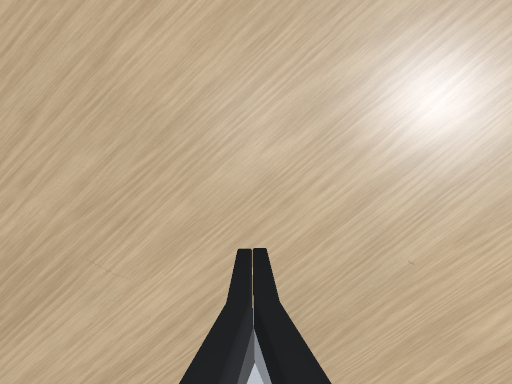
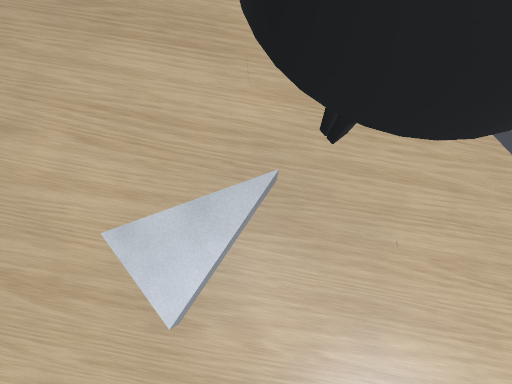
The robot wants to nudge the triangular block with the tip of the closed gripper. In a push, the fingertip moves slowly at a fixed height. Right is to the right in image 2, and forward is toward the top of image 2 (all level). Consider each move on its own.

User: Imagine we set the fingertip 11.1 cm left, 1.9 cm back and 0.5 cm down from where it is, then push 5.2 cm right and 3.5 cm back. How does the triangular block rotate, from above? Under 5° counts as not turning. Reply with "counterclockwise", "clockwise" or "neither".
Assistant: counterclockwise

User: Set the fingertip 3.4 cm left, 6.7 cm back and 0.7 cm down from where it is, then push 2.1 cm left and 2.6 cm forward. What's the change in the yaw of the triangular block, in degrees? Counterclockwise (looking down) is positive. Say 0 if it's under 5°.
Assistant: 31

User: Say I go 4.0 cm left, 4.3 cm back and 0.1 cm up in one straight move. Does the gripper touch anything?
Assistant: Yes.

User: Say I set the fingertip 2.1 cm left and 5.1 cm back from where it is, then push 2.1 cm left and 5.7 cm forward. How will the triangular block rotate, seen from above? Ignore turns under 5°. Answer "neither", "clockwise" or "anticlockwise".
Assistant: anticlockwise

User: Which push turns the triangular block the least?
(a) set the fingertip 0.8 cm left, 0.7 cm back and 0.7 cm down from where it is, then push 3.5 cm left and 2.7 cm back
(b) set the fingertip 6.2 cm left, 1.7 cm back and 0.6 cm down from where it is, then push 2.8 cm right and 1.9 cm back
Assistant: (a)

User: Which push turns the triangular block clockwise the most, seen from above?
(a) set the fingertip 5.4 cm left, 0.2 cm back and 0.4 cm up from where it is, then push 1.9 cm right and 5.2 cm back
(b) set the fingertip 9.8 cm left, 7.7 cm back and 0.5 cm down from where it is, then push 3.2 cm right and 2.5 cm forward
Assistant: (a)

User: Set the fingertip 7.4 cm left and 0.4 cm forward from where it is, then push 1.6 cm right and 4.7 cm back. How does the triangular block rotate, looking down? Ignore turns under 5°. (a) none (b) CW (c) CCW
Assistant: b

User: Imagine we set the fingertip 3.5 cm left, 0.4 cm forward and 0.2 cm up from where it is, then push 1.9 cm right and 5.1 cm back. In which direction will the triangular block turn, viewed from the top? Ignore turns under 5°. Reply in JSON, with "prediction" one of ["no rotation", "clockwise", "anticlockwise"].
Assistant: {"prediction": "clockwise"}

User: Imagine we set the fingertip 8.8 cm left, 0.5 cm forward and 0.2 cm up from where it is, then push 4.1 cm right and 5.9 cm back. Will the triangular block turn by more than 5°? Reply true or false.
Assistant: true

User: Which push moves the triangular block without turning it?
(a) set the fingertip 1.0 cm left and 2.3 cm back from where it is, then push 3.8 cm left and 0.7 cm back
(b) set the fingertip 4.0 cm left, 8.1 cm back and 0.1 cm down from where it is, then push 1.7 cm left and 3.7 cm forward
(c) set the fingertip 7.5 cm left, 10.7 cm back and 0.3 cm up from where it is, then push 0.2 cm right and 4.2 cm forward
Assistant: (c)
